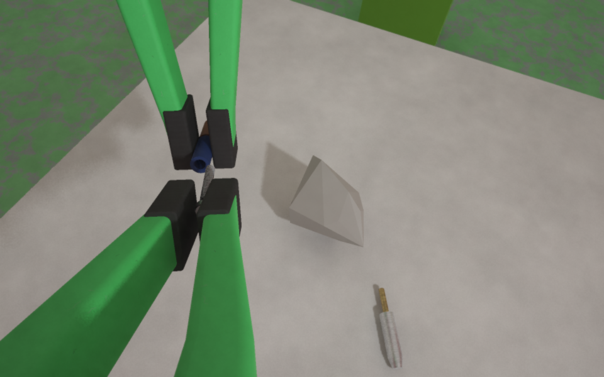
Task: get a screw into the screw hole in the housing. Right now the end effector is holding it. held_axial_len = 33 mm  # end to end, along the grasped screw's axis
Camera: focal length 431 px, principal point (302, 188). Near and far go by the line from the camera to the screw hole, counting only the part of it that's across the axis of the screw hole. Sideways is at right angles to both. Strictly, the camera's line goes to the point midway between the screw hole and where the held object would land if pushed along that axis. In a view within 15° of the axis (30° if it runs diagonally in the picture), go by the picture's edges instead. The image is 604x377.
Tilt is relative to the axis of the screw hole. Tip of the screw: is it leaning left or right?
Left.

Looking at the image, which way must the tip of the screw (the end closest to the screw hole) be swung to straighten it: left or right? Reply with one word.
right

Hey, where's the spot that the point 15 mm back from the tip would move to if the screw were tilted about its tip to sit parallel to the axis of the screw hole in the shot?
(205, 186)

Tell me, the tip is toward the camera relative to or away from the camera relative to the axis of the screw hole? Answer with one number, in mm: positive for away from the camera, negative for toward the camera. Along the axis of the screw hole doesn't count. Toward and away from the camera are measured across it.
-5

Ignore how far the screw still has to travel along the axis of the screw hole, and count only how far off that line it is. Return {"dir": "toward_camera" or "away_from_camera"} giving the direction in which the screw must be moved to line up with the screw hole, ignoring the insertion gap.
{"dir": "away_from_camera"}

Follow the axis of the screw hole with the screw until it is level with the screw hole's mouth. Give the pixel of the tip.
(213, 158)

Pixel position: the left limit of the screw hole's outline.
(194, 163)

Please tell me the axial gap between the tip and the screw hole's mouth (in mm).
9 mm

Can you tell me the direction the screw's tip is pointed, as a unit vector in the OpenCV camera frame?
[-0.10, -0.52, 0.85]

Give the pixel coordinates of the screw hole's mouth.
(199, 165)

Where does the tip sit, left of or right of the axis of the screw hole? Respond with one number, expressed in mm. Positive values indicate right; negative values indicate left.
+5

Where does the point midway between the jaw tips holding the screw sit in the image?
(205, 204)

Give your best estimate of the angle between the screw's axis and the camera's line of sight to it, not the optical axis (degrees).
29°

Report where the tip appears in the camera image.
(210, 168)

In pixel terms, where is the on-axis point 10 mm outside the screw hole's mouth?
(196, 176)

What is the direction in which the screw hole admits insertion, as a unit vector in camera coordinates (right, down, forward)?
[-0.05, -0.53, 0.84]
